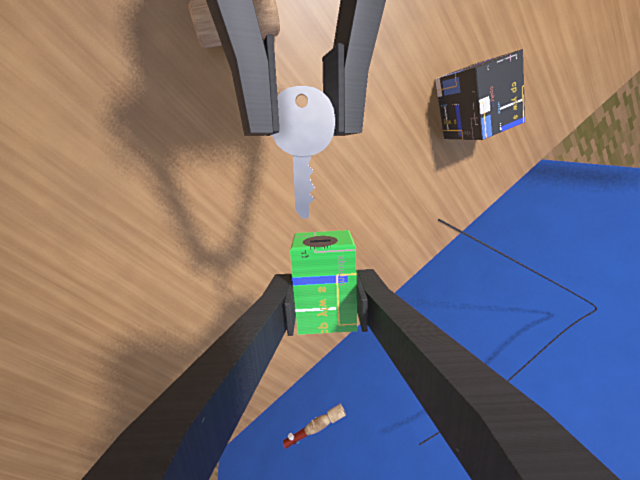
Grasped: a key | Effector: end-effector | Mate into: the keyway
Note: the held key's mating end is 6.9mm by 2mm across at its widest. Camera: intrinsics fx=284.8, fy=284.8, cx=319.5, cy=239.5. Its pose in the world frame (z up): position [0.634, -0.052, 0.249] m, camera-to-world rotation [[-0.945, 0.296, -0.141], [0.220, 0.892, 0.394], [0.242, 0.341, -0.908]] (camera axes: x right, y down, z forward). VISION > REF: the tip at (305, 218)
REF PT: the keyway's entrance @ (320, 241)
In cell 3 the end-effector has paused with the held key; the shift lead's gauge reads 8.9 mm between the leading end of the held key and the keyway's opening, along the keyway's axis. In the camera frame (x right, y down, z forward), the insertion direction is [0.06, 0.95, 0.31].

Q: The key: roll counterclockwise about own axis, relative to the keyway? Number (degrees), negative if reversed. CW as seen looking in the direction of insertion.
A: 1
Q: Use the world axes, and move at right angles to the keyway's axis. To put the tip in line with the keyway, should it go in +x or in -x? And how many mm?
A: -x, 4.5 mm
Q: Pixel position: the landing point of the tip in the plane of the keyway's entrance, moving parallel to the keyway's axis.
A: (307, 241)
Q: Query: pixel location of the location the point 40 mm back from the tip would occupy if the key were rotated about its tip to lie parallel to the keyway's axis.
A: (296, 93)
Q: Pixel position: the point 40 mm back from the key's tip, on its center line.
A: (301, 92)
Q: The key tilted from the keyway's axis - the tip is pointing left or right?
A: Left
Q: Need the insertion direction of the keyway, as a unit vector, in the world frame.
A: [0.18, 0.98, 0.06]
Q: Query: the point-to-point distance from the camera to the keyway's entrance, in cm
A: 10.4 cm
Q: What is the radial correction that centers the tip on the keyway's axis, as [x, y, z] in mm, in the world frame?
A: [-4.5, 0.8, 1.1]
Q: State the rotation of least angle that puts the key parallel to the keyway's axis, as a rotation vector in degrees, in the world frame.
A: [1, 0, 2]
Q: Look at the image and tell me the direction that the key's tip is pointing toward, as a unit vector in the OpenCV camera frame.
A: [0.02, 0.95, 0.31]
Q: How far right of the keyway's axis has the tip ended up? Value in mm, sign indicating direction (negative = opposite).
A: -4.7
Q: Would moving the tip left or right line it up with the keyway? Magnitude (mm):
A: Right, 4.7 mm
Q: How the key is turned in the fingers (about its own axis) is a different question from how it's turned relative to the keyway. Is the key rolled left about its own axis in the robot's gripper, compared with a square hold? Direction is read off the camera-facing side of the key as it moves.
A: Yes
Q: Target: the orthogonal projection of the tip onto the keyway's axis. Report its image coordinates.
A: (318, 217)
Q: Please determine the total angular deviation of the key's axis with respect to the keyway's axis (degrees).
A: 2°
